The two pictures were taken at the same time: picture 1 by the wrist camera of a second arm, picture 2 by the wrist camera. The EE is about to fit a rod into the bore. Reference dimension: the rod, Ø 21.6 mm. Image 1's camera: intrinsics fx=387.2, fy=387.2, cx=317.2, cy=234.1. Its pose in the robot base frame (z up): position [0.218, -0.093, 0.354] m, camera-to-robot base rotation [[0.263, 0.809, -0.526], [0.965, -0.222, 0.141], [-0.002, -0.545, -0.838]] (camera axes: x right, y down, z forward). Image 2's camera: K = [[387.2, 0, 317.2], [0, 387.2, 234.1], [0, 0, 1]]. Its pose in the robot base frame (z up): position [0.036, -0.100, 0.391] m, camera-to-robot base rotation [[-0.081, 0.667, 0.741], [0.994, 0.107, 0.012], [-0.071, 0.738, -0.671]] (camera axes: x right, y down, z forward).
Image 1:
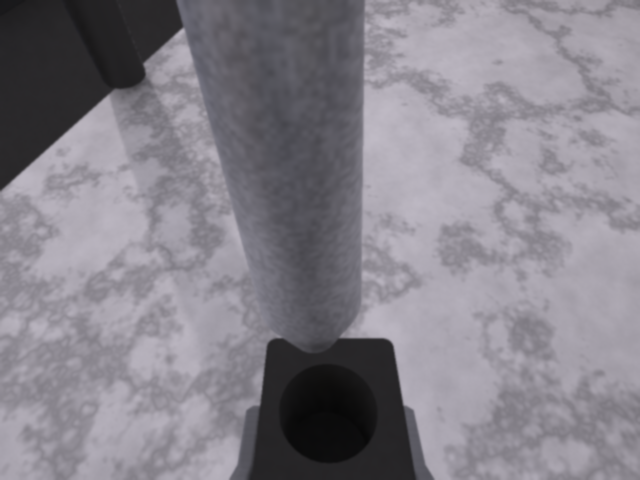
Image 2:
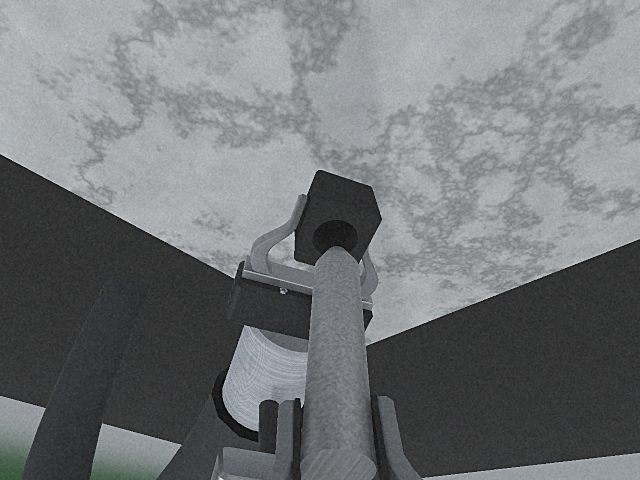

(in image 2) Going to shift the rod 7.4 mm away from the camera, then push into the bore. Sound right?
No. Swing the rod's back end 3° right, pivoting on its tip. Then make that move, and push it straight in.

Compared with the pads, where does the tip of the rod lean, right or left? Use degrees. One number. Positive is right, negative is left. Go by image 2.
4
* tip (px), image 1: (314, 333)
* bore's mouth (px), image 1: (328, 408)
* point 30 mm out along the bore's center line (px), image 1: (330, 345)
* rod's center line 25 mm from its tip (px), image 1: (305, 258)
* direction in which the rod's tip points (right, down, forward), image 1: [0.07, 0.75, 0.66]
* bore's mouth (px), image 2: (335, 239)
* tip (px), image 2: (336, 254)
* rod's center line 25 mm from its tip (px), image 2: (336, 286)
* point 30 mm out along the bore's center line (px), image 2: (338, 272)
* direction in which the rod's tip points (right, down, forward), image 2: [0.04, -0.53, 0.85]
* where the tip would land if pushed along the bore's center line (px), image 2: (333, 228)
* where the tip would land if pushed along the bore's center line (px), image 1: (315, 385)
